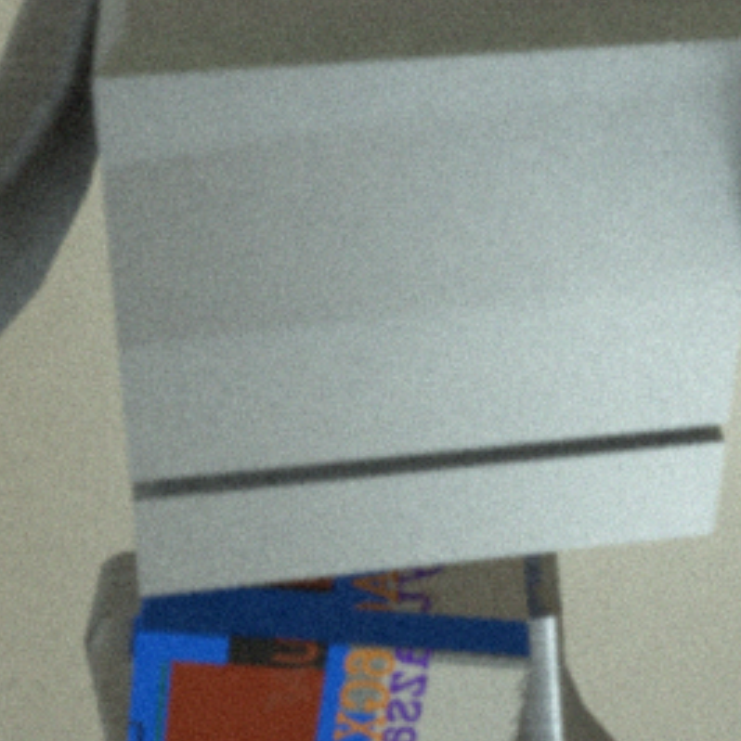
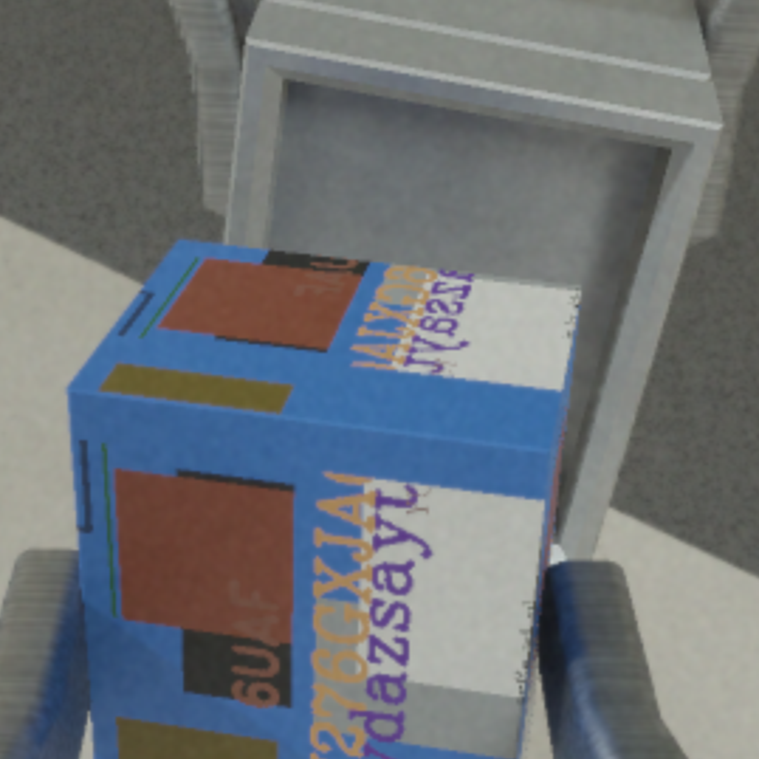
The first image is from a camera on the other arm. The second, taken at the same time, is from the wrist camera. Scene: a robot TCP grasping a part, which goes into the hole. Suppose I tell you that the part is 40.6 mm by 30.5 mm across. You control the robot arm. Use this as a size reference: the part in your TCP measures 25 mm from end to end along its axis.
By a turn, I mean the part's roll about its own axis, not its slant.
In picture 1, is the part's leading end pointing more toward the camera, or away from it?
toward

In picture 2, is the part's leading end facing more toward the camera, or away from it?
away

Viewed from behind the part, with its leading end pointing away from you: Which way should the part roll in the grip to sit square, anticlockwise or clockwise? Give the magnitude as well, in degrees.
0 deg
